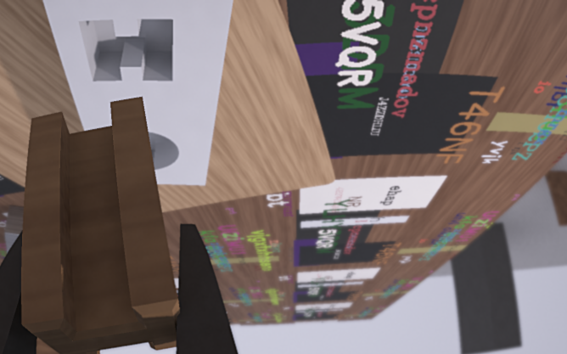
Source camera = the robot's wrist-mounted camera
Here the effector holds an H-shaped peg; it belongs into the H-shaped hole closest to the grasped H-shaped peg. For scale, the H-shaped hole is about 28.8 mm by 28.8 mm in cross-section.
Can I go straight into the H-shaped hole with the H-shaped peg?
Not yet. Swing the H-shaped peg's tail end 8.6° left and 13.1° away from the camera, pivoting on its tip. Turn it 2.0° clockwise, as seen from its tail end. Move the H-shaped peg 4.8 mm right and 11.0 mm away from the camera. Then push it straight in.
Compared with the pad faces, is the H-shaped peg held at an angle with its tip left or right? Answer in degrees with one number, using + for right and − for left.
-11.3
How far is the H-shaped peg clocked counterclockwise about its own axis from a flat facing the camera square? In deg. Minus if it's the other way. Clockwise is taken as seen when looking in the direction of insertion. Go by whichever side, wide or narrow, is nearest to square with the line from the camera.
+9.4
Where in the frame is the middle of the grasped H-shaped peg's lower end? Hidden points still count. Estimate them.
[96, 141]
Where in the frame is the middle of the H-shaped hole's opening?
[128, 52]
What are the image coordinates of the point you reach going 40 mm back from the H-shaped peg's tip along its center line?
[108, 292]
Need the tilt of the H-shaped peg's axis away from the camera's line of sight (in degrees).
44.8°
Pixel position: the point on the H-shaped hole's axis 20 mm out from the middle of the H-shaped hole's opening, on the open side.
[121, 97]
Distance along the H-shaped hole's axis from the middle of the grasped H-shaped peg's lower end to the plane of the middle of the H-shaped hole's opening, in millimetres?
43.8 mm
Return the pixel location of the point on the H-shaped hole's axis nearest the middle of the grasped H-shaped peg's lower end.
[112, 165]
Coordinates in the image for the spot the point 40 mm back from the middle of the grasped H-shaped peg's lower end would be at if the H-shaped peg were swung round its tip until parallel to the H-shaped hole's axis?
[77, 305]
